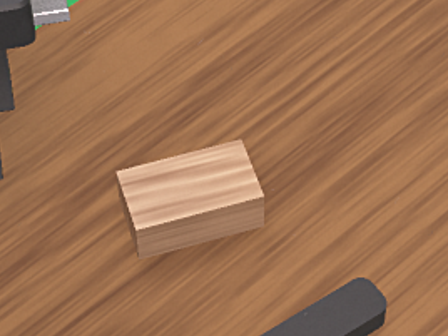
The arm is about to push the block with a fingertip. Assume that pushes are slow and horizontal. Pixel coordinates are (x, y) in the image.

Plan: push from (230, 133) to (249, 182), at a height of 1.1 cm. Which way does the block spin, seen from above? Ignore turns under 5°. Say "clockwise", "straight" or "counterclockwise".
clockwise

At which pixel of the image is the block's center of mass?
(190, 199)

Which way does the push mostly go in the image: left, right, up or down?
down
